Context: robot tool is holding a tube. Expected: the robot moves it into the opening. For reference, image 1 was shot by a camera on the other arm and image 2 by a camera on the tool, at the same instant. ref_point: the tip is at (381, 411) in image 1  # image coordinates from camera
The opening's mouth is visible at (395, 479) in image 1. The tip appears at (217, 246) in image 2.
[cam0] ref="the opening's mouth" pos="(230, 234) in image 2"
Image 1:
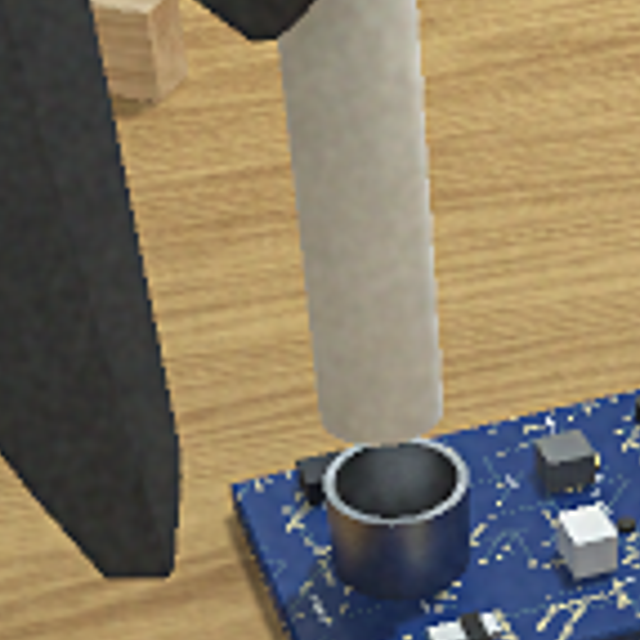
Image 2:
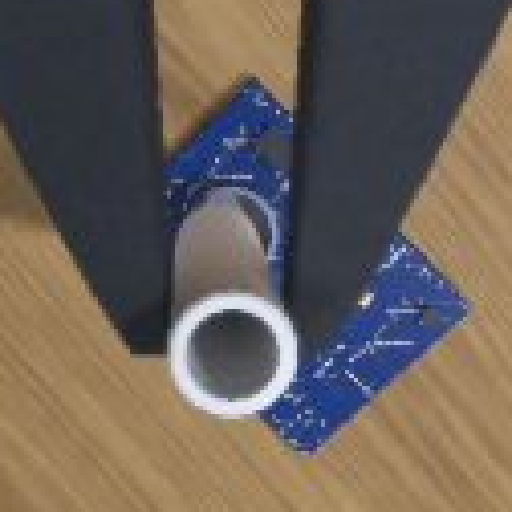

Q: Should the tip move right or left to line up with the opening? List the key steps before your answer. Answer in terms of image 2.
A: Tip at (217, 246), opening at (230, 234)
Gap along the axis ≈ 15.4 mm
Pushed straight in, it lands at (218, 234)
Its miss has a component of 12.0 px left
Scale that way ≈ 4.09 px/mm
Offset = 12.0 / 4.09 = 2.9 mm
So: Right

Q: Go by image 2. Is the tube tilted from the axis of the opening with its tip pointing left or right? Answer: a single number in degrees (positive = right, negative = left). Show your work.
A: Tip at (217, 246)
50 mm back along its center line: (223, 288)
If it were straight, that would be at (213, 297)
The difference has a component of 10.3 px right
At about 5.23 px/mm, that's 10.3 / 5.23 = 2.0 mm
Its rear end leans asin(2.0 / 50) = 2° that way, so its tip points left
So: -2

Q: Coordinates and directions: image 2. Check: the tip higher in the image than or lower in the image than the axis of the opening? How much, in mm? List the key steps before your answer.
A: Tip at (217, 246), opening at (230, 234)
Gap along the axis ≈ 15.4 mm
Pushed straight in, it lands at (218, 234)
Its miss has a component of 0.2 px up in the image
Scale that way ≈ 4.05 px/mm
Offset = 0.2 / 4.05 = 0.0 mm
So: 0.0 mm

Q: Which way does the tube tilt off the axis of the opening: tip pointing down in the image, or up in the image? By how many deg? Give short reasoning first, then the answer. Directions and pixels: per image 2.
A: Tip at (217, 246)
50 mm back along its center line: (223, 288)
If it were straight, that would be at (213, 297)
The difference has a component of 8.5 px up in the image
At about 5.1 px/mm, that's 8.5 / 5.1 = 1.7 mm
Its rear end leans asin(1.7 / 50) = 2° that way, so its tip points down in the image
So: Down, 2°

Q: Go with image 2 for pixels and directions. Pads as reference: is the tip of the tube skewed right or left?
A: Left
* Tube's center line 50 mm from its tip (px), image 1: (354, 111)
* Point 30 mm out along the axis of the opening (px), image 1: (384, 322)
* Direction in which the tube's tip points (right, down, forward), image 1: [0.05, 0.79, 0.62]
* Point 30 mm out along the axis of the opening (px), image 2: (229, 259)
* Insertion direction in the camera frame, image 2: [0.01, -0.29, 0.96]
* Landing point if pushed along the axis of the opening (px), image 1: (387, 489)

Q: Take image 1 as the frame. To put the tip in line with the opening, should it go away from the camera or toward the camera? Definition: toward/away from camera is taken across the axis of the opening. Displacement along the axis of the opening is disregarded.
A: Away

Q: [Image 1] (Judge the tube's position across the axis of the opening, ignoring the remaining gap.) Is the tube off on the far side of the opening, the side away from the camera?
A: No

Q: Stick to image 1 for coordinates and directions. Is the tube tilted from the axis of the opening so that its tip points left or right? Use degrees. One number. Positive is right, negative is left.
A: 1
